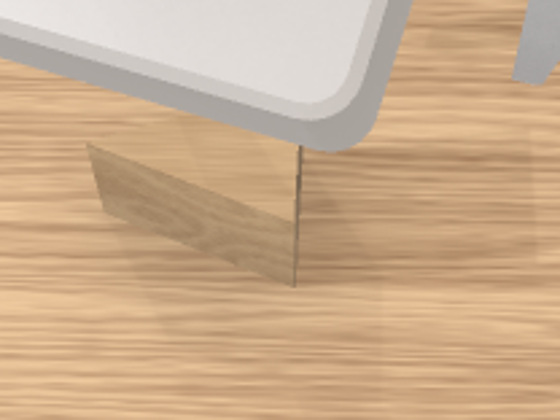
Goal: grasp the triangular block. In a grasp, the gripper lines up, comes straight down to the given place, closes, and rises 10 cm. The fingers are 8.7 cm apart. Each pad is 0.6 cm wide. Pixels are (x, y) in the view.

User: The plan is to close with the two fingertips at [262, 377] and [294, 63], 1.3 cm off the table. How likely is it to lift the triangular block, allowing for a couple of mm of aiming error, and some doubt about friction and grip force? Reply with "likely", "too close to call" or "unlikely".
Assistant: likely
